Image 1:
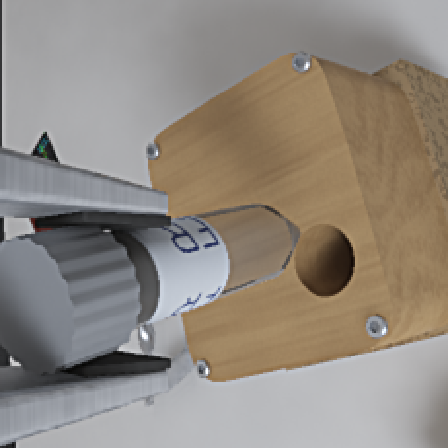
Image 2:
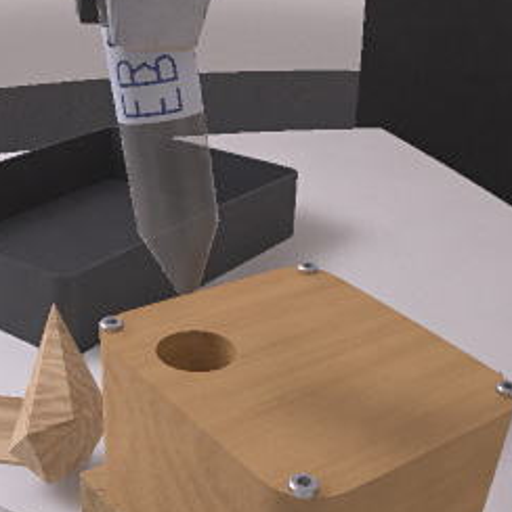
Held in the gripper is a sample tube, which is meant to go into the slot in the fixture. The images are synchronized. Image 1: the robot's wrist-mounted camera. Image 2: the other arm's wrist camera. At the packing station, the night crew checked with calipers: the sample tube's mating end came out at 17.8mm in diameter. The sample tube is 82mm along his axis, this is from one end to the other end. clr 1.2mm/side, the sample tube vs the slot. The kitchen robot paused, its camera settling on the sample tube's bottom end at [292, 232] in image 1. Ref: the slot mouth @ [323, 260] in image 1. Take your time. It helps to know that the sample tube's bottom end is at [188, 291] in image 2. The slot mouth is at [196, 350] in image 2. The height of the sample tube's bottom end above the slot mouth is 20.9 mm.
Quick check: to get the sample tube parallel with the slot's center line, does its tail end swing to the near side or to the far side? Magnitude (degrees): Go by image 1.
7° to the far side

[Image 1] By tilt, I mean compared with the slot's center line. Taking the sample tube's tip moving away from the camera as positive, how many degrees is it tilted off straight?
7°

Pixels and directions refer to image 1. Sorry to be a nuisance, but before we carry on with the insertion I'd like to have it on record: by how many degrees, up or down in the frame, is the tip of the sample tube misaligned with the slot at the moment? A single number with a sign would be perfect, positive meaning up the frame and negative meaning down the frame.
+7°

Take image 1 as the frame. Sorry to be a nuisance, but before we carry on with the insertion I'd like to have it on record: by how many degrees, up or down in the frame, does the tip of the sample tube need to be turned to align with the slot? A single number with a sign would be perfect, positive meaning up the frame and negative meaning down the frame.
-7°

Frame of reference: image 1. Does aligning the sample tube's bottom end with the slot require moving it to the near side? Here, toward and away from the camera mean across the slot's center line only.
No

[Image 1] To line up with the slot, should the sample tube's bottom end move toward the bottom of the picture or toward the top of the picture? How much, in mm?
7.6 mm down
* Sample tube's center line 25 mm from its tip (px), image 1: [236, 248]
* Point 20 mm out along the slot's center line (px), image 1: [279, 264]
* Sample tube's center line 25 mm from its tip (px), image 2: [171, 185]
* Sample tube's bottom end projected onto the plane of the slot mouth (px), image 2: [186, 369]
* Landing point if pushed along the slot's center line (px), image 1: [338, 231]

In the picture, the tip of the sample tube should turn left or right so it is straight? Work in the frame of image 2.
left

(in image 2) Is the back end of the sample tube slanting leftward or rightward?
It slants leftward.
